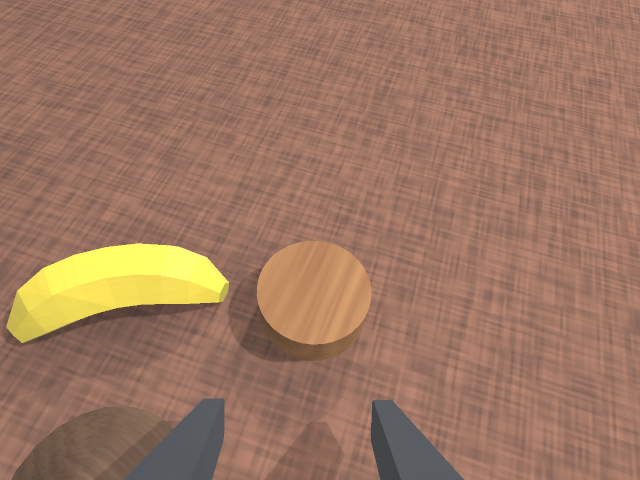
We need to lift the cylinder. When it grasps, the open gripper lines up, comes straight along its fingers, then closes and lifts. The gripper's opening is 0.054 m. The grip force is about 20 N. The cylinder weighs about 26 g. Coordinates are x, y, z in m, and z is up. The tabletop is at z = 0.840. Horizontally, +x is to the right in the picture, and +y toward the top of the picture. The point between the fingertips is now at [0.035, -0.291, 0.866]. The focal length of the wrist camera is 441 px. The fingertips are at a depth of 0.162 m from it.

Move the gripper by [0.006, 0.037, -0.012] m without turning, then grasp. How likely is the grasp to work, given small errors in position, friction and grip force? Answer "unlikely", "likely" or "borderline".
borderline

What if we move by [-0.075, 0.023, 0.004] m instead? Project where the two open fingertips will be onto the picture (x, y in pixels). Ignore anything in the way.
[31, 349] and [175, 351]
